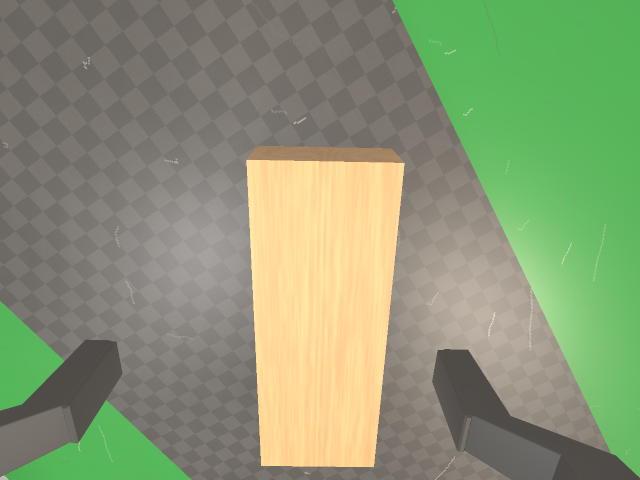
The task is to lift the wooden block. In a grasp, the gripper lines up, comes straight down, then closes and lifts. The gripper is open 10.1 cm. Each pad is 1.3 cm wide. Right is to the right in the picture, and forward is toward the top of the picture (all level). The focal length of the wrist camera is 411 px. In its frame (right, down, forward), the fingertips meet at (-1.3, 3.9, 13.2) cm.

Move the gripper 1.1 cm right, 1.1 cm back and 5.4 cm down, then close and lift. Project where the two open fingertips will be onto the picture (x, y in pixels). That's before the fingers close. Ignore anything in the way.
(201, 298) and (424, 305)

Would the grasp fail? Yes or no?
No
